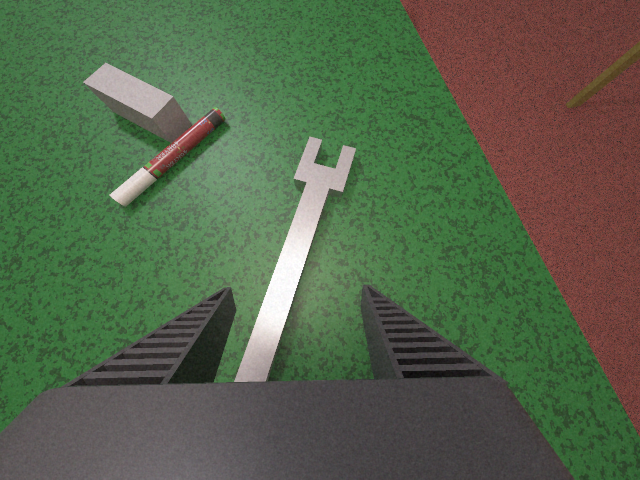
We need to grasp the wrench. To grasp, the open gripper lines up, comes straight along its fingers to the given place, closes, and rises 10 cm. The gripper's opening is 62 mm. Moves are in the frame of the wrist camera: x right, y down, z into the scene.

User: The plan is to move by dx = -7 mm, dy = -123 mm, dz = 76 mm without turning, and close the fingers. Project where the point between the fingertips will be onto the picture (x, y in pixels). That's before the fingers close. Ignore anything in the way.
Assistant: (297, 121)

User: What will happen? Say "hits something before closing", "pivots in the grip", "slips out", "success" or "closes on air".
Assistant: closes on air
